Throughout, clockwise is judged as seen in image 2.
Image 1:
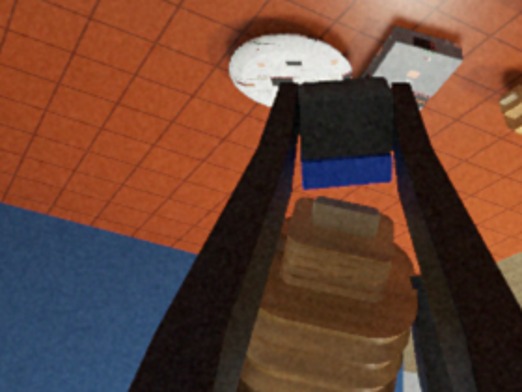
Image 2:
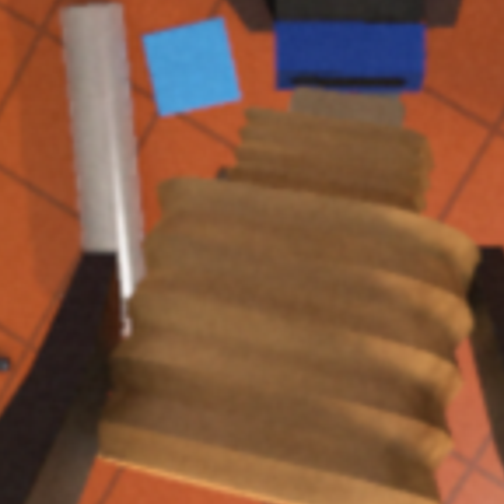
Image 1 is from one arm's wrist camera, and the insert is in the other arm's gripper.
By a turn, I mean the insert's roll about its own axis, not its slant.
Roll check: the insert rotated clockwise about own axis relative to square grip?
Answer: No
